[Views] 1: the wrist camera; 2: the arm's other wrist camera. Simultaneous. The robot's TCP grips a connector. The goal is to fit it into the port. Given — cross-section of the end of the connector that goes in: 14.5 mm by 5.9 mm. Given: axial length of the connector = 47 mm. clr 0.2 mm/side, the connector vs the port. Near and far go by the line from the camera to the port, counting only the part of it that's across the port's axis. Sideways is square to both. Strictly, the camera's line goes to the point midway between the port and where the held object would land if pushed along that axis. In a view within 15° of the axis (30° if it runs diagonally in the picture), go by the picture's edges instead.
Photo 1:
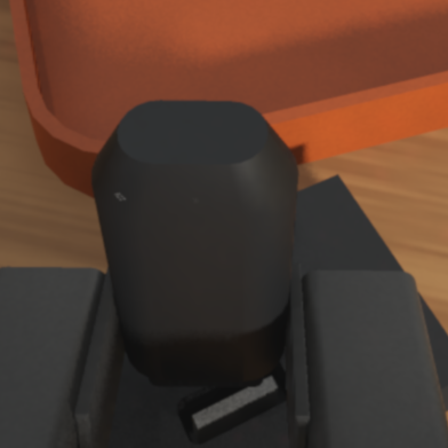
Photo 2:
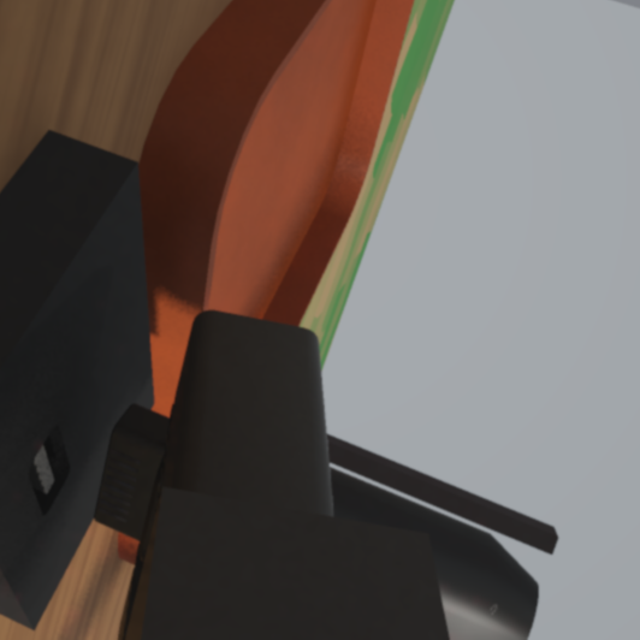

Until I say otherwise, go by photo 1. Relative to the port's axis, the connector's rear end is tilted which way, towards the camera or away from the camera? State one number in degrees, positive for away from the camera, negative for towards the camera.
0.0
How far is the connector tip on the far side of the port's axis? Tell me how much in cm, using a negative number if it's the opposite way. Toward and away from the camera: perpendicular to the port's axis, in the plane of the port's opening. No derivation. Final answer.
0.18
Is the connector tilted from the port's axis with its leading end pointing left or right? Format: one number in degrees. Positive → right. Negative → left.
0.0
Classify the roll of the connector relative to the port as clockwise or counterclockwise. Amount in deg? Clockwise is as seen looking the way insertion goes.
Clockwise, 27.1°
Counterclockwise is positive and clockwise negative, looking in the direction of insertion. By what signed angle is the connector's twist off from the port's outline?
-27.1°
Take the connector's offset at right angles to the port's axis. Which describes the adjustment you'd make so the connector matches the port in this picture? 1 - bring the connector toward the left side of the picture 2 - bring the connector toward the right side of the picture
2
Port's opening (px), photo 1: (235, 398)
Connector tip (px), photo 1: (206, 364)
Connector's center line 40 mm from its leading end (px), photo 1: (195, 177)
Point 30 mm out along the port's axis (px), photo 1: (234, 281)
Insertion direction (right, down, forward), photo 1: [-0.02, 0.72, 0.69]
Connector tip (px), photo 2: (113, 461)
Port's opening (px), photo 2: (50, 471)
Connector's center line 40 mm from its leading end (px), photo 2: (452, 609)
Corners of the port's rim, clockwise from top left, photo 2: (57, 420), (71, 471), (44, 519), (26, 471)
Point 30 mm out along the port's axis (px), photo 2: (293, 579)
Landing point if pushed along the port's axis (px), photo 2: (61, 439)
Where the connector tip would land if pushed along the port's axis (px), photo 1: (208, 386)
